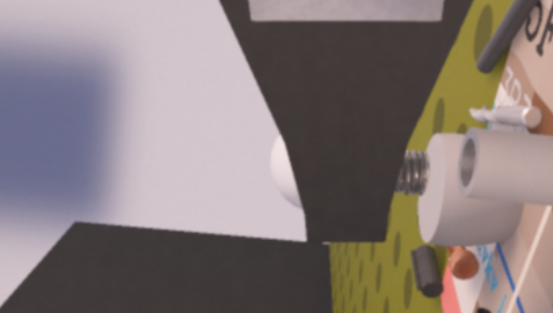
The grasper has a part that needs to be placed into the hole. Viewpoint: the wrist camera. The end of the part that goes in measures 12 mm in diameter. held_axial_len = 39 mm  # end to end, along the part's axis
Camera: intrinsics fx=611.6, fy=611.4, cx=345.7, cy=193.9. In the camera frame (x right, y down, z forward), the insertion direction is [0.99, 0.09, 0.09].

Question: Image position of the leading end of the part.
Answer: (424,174)
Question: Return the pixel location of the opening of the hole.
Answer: (467,162)
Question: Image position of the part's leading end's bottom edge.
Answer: (421,196)
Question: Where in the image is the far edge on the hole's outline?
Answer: (461,162)
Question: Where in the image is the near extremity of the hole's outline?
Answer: (474,163)
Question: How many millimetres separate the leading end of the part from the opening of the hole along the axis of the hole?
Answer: 11.8 mm
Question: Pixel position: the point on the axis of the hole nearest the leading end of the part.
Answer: (423,158)
